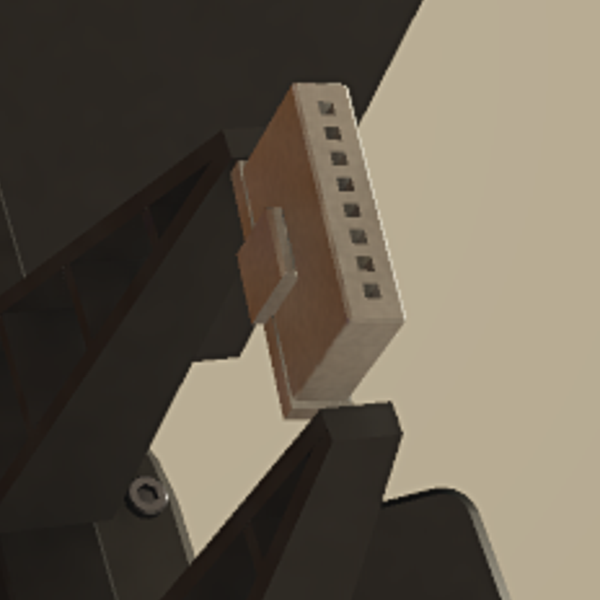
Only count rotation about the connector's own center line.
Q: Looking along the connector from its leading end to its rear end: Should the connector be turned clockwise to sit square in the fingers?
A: no
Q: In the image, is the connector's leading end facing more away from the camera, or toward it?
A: toward
